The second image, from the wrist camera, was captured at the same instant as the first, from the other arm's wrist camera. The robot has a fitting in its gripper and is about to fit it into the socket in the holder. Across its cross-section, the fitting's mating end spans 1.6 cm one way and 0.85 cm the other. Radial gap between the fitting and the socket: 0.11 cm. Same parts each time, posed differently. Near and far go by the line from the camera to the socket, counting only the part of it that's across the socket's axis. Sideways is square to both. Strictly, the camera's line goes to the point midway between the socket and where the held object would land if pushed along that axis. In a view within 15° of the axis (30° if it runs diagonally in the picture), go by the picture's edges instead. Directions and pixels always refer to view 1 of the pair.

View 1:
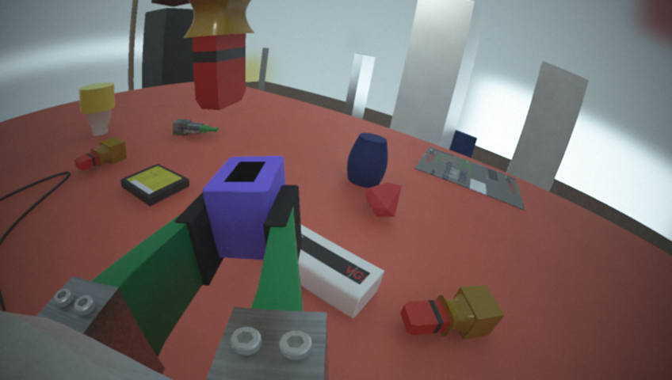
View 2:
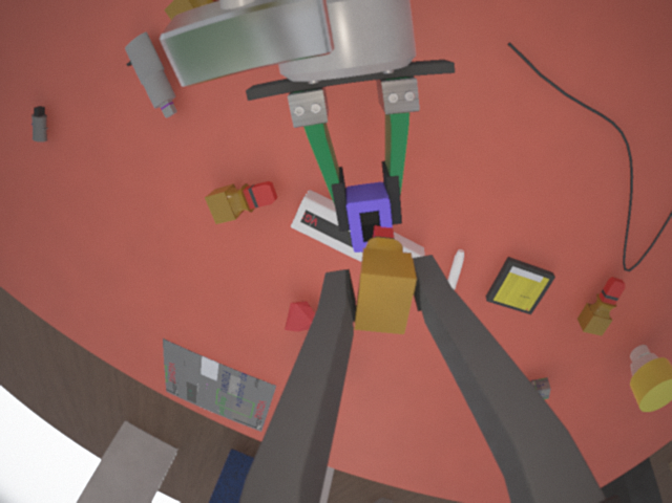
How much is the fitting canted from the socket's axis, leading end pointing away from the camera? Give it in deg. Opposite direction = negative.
4.4

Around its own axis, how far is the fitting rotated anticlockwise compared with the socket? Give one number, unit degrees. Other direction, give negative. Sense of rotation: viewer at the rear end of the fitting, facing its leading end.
-12.7

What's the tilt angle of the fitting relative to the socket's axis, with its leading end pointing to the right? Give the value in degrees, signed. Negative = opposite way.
-2.7

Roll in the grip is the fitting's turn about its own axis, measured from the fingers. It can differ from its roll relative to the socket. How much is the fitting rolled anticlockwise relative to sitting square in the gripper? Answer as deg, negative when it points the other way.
-15.5

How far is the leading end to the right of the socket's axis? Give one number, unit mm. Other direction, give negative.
-5

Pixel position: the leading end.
(222, 104)

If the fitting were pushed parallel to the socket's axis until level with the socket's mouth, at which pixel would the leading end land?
(231, 176)

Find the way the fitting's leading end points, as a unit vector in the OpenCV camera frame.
[-0.07, 0.86, 0.50]

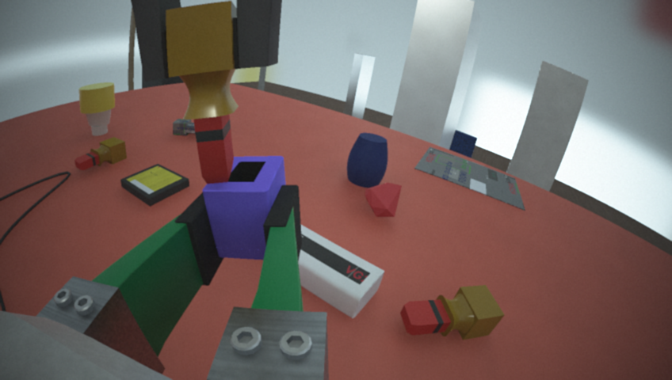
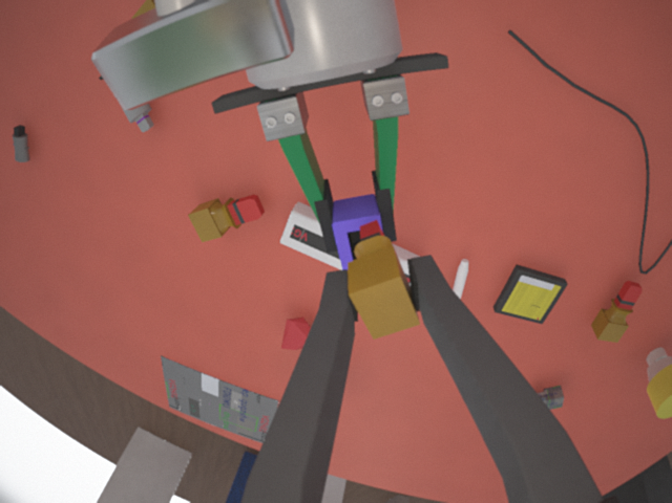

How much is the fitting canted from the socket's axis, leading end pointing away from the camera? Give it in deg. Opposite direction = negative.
-2.0

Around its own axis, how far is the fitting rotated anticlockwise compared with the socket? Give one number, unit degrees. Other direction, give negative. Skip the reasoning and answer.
12.5

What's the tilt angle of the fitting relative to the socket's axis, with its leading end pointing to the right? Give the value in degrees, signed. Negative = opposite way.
-1.1

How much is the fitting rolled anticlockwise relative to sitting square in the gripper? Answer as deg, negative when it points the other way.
12.5

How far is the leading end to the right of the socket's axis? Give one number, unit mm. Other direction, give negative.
-9

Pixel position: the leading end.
(220, 175)

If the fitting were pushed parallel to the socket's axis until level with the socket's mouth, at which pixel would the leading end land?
(220, 179)

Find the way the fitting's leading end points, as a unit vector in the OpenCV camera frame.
[-0.01, 0.91, 0.42]

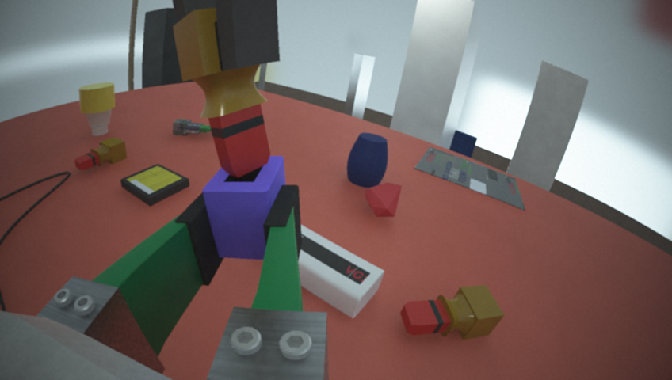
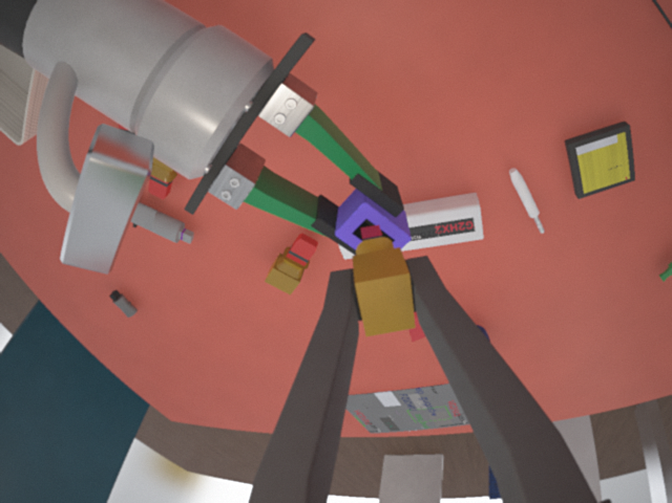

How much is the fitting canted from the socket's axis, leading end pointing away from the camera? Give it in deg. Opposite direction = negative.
-2.3

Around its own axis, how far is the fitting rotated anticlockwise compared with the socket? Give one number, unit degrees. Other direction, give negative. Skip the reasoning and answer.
-40.2

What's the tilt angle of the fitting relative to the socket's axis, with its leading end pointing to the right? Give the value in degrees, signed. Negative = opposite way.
6.4

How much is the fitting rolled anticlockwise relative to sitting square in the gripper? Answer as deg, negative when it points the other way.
0.0

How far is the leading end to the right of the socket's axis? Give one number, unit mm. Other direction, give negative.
1

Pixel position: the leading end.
(247, 168)

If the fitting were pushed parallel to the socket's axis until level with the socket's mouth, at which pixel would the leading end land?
(248, 171)

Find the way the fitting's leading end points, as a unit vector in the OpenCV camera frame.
[0.12, 0.88, 0.45]

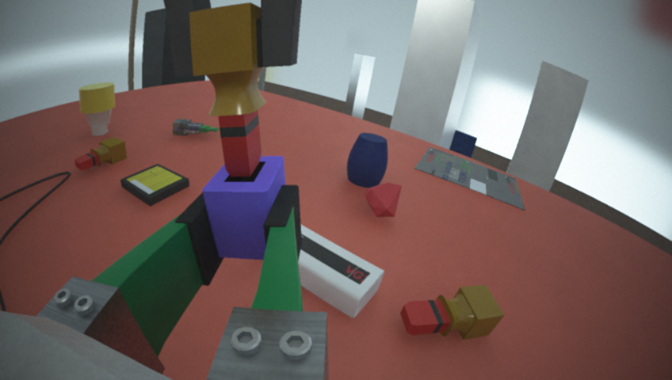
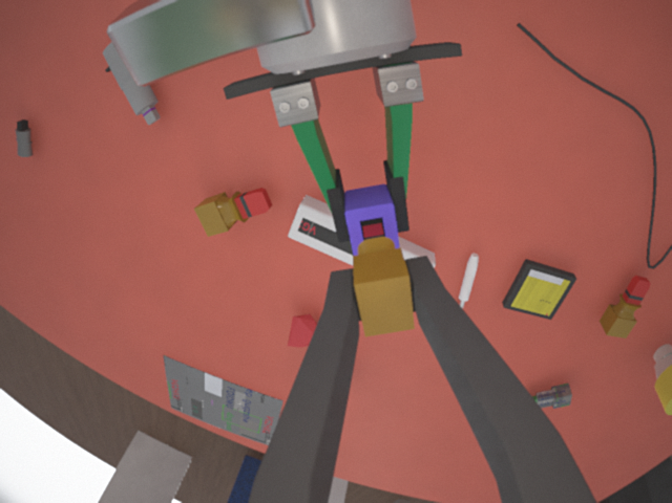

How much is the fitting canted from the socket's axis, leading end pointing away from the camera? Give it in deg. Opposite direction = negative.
0.0

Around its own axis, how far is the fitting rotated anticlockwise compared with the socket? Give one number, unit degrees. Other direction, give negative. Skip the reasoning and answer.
0.0

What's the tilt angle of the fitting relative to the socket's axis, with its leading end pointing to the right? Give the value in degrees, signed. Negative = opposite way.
0.0

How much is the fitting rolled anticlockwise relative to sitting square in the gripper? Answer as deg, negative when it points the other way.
0.0

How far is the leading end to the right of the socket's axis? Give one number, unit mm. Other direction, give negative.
0

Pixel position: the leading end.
(245, 169)

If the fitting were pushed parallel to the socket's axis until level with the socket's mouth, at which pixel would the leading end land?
(245, 171)

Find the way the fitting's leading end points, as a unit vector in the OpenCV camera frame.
[0.00, 0.89, 0.46]

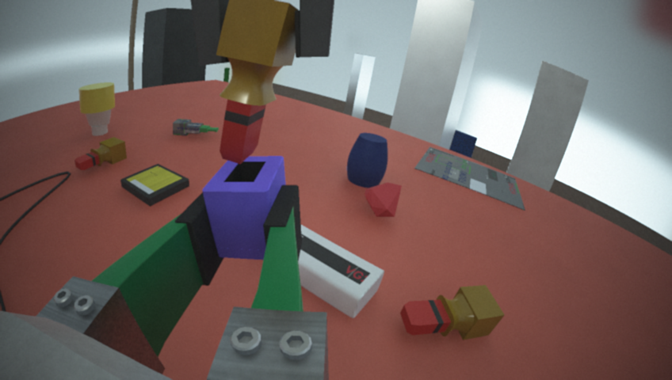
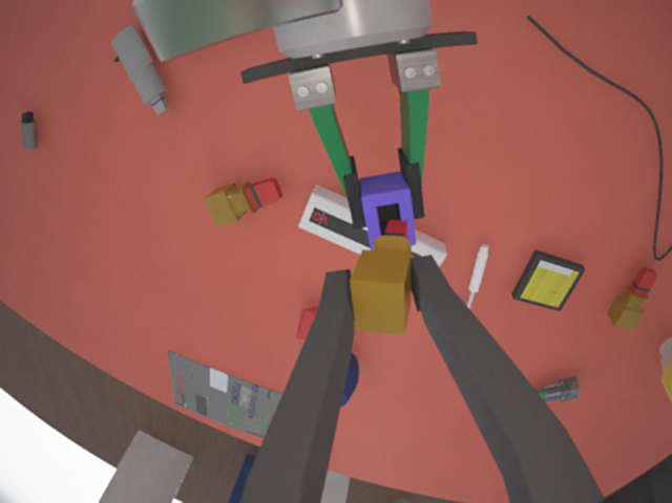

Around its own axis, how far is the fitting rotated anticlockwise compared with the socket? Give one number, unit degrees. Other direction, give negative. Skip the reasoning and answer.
-5.1

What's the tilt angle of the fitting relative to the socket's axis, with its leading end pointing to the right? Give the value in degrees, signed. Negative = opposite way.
-15.4

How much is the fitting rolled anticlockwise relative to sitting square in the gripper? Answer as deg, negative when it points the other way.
-4.9

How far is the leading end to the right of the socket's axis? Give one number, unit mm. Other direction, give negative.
-2

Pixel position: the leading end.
(238, 155)

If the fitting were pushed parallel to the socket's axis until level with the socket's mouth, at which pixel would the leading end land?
(239, 166)

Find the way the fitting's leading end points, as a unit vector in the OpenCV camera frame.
[-0.28, 0.86, 0.42]
